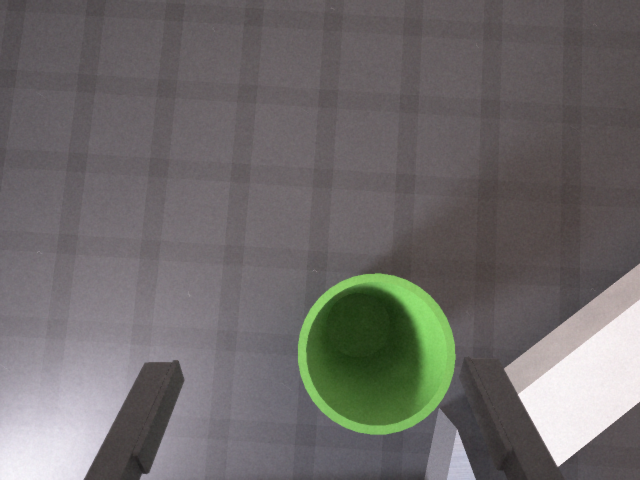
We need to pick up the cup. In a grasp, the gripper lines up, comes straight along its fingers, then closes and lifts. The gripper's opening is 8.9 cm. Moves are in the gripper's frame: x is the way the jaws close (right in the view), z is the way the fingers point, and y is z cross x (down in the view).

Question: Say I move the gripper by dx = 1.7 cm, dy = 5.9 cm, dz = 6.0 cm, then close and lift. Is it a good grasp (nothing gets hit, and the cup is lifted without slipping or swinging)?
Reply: Yes

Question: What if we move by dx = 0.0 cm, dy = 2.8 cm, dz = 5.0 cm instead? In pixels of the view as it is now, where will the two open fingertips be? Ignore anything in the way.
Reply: [229, 323] and [413, 321]

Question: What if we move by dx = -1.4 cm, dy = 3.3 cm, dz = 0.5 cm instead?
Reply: [166, 416] and [401, 413]

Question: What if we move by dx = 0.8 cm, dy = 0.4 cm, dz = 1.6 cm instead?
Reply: [220, 340] and [464, 338]

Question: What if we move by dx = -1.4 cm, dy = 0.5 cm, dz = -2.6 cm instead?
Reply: [100, 464] and [440, 460]

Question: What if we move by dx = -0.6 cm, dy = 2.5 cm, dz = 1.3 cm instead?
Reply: [190, 385] and [420, 382]

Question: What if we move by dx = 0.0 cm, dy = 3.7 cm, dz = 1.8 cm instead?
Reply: [214, 394] and [429, 391]

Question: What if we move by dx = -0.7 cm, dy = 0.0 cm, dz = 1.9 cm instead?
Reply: [179, 327] and [422, 324]
